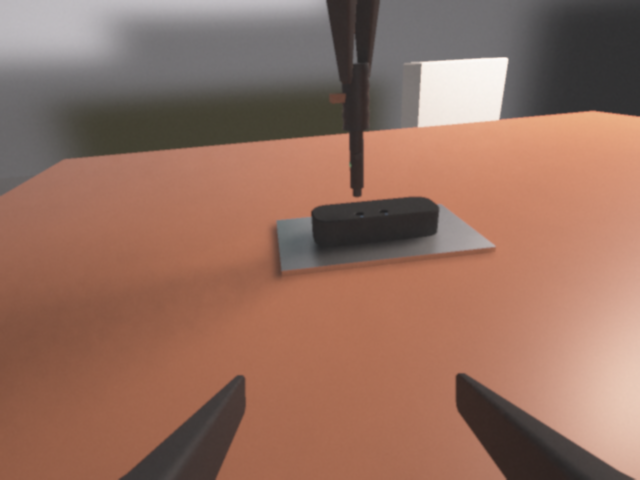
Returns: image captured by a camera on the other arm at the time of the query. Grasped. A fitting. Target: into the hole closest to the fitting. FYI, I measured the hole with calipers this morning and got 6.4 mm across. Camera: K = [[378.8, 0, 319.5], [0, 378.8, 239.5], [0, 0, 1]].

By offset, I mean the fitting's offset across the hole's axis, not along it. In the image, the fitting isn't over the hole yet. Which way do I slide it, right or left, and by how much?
Right, 1.5 mm
